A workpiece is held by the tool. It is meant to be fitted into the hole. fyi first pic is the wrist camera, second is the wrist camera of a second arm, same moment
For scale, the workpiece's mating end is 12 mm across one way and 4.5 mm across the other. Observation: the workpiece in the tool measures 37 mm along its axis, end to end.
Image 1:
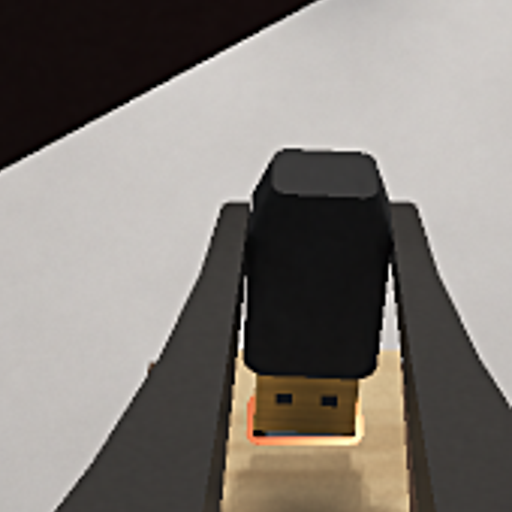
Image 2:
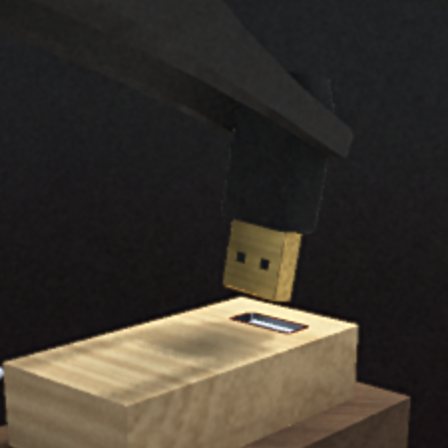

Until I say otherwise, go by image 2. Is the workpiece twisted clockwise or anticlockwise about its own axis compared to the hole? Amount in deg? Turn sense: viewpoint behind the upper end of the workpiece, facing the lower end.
0.0 deg
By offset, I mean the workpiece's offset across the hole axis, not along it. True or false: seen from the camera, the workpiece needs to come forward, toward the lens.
False
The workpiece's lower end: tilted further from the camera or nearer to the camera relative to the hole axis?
nearer
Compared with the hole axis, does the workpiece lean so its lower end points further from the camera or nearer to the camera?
nearer
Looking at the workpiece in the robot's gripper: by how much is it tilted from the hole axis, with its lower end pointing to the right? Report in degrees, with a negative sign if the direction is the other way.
-8.5
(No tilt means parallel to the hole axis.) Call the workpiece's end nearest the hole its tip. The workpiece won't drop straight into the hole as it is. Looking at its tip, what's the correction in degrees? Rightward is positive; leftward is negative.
+8.5°
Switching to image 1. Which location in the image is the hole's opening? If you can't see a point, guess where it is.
(304, 418)
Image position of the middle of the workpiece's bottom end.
(303, 418)
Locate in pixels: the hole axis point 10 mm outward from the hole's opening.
(303, 371)
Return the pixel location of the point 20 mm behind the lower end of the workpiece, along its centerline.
(314, 293)
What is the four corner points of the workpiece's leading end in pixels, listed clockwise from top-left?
(254, 400), (353, 404), (354, 436), (252, 432)
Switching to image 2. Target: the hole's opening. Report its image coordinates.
(268, 322)
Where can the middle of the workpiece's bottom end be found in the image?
(255, 292)
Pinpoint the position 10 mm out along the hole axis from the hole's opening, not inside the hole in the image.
(270, 267)
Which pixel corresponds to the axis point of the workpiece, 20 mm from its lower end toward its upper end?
(275, 177)
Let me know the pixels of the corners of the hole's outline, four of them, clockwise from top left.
(232, 318), (251, 312), (306, 326), (287, 332)
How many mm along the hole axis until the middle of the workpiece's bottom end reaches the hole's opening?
6.1 mm
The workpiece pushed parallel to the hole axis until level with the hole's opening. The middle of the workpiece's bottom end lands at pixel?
(255, 326)
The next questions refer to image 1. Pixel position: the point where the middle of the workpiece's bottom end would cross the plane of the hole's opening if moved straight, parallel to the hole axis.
(304, 446)
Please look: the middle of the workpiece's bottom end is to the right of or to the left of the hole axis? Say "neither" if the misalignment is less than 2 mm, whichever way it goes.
neither
